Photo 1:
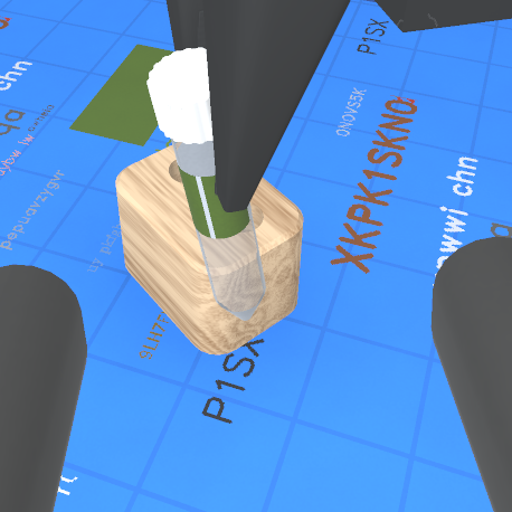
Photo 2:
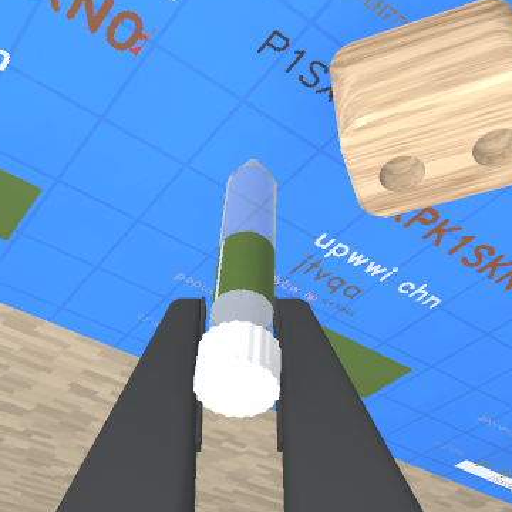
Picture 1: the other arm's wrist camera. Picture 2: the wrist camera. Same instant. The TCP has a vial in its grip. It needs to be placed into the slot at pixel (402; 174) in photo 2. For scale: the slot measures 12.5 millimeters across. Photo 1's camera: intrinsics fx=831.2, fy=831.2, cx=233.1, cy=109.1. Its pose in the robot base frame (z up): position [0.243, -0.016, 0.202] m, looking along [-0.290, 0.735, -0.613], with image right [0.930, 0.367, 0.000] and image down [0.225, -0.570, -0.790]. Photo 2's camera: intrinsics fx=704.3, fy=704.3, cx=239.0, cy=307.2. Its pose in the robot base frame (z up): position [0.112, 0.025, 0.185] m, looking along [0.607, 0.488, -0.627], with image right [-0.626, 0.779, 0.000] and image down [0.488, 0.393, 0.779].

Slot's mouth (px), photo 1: (241, 216)
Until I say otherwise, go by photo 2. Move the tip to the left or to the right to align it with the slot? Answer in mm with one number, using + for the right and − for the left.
37.8
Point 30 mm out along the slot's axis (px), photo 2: (419, 254)
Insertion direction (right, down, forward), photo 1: [0.00, 0.79, 0.61]
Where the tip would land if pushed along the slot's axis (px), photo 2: (252, 138)
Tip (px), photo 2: (253, 164)
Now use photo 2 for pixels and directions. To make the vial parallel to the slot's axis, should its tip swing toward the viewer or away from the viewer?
Toward
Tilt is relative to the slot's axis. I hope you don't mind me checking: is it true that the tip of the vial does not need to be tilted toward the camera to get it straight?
No
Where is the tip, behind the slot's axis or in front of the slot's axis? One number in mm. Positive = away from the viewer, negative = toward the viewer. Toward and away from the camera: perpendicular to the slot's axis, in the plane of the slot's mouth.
-19.8
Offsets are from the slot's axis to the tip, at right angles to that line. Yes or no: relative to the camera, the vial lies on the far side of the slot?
No
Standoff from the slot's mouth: 10.5 mm
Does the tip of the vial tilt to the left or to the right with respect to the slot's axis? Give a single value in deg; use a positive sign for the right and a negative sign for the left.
1
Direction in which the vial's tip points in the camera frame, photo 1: [0.14, 0.72, 0.68]
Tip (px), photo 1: (245, 315)
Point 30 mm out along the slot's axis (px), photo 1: (242, 133)
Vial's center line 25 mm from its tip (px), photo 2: (249, 222)
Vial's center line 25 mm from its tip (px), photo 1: (230, 250)
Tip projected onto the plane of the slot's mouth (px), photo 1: (245, 343)
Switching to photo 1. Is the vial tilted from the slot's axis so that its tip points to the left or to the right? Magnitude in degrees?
8° right
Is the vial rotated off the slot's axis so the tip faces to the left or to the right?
Right
